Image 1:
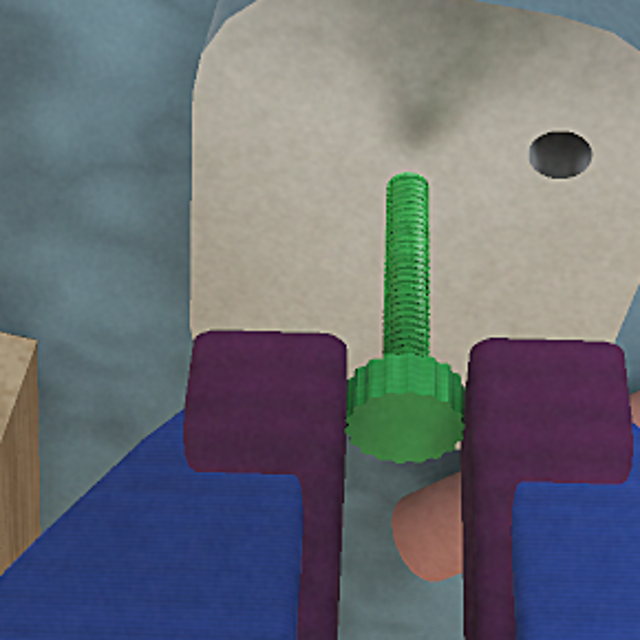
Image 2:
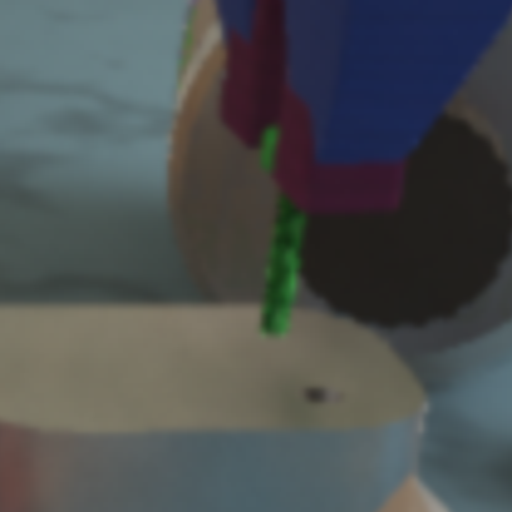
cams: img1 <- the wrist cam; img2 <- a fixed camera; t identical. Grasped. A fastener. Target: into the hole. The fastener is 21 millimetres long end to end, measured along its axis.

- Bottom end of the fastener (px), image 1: (408, 186)
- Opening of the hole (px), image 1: (560, 155)
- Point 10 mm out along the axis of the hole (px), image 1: (554, 261)
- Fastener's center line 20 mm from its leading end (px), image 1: (405, 420)
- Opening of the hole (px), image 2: (320, 395)
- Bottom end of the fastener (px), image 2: (273, 330)
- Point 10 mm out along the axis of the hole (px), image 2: (331, 298)
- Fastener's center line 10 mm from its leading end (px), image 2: (286, 239)
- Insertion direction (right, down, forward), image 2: [-0.06, 0.93, 0.35]
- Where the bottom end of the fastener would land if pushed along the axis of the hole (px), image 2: (270, 358)
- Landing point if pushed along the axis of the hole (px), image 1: (412, 157)
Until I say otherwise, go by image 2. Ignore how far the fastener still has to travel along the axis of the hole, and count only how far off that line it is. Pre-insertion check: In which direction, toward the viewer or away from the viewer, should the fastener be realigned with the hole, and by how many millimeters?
Toward the viewer, 8.7 mm
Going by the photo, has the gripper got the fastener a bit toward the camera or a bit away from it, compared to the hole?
A bit away from the camera, 8.7 mm.
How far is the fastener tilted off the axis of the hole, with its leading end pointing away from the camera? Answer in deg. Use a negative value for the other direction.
+5
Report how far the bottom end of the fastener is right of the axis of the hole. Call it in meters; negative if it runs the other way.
-0.0053
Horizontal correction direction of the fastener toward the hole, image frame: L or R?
R
